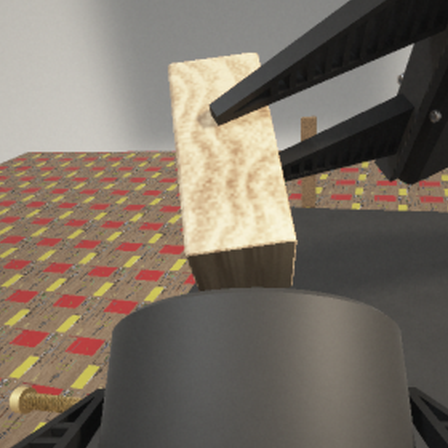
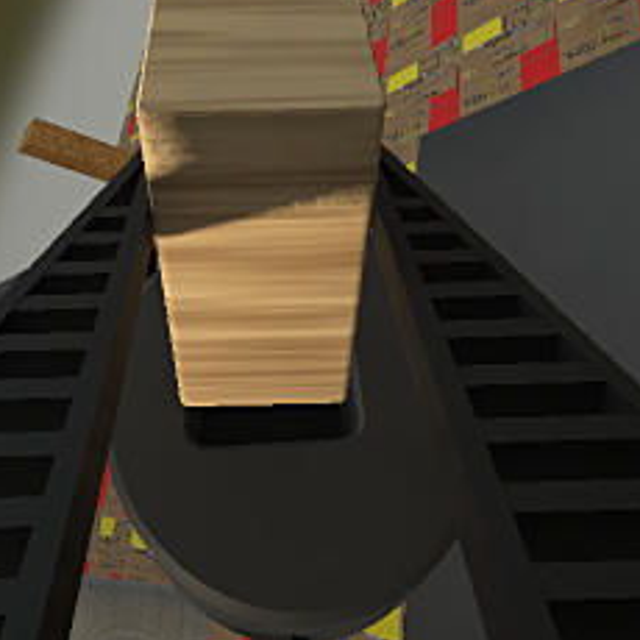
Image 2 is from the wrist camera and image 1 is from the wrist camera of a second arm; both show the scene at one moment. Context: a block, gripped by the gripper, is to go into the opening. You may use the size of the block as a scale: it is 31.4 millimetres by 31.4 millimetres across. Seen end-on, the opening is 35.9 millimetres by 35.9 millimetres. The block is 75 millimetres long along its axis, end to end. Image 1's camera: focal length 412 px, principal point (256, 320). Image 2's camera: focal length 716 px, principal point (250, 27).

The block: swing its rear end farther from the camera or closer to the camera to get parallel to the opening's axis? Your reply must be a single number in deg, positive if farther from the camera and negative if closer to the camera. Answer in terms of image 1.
-1

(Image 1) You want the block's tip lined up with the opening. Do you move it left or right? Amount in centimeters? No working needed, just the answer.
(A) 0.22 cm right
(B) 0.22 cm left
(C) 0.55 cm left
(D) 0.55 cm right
B

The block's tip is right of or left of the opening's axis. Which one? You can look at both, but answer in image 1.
Right

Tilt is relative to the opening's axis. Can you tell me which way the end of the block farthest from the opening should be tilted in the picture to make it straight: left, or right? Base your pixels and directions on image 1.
Right

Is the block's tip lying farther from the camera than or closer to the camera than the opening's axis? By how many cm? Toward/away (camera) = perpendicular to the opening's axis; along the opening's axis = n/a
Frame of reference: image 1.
Closer, 0.18 cm

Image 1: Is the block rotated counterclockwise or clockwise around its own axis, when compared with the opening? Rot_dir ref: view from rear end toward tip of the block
Clockwise
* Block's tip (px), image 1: (244, 273)
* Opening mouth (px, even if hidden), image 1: (236, 337)
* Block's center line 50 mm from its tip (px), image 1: (225, 148)
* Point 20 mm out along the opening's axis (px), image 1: (237, 276)
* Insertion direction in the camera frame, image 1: [0.00, 0.94, -0.34]
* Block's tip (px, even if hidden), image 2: (261, 326)
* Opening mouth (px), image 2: (269, 352)
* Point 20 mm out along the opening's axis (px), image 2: (269, 315)
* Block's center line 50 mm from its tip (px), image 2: (259, 157)
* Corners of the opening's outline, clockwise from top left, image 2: (190, 281), (337, 272), (361, 435), (189, 446)
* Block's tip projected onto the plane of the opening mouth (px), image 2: (263, 363)
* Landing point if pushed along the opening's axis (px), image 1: (244, 335)
